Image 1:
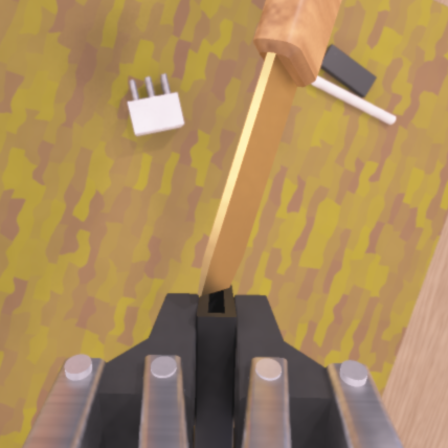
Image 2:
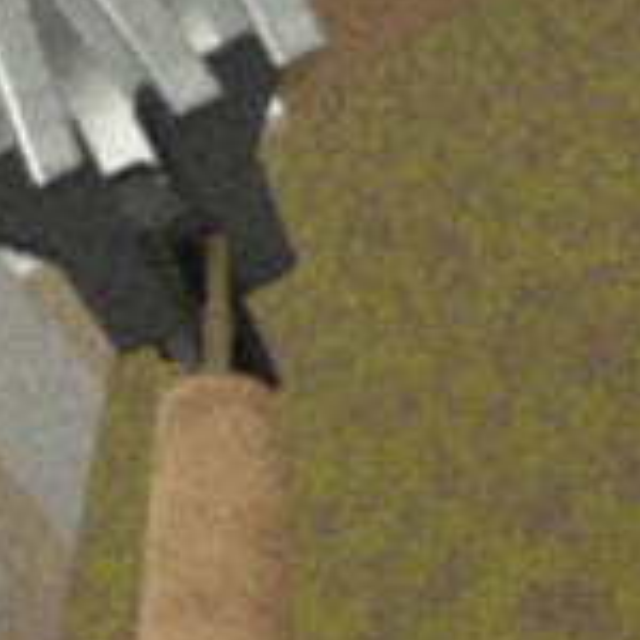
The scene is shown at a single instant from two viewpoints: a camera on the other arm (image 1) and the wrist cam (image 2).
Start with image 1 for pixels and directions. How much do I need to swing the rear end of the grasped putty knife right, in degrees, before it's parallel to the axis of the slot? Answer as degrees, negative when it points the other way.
-16
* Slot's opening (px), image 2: (215, 313)
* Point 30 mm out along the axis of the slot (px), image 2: (284, 373)
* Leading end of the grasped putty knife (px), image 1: (214, 290)

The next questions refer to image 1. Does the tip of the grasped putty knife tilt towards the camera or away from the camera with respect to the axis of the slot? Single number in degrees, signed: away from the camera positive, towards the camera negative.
-1

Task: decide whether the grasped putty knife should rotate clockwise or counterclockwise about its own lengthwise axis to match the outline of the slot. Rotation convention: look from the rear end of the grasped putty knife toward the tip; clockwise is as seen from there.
Counterclockwise

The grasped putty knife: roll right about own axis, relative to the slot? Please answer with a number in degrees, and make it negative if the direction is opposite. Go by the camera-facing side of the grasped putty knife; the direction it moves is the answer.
-25
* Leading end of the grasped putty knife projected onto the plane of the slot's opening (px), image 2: (210, 293)
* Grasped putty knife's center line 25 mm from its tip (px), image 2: (215, 372)
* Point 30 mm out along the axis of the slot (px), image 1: (219, 173)
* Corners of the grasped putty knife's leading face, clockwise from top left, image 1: (197, 294), (226, 286), (229, 287), (201, 296)
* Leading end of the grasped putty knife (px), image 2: (215, 297)

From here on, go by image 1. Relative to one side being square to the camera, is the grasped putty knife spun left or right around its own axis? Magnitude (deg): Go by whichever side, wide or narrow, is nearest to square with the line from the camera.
21° left
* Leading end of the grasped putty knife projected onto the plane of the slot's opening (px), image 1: (214, 301)
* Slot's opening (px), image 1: (216, 298)

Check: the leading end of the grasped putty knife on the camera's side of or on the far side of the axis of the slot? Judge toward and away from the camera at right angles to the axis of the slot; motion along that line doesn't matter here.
Camera's side
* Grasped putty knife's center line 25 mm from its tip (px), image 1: (246, 188)

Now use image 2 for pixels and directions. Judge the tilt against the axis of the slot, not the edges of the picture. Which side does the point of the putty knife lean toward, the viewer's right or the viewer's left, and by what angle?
The viewer's right, 14°

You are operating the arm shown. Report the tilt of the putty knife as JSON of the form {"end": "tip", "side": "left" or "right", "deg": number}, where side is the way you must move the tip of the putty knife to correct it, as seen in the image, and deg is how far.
{"end": "tip", "side": "left", "deg": 14}

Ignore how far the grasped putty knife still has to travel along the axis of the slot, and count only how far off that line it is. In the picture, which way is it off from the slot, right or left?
left

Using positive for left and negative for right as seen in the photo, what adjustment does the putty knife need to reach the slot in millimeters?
-0.6 mm
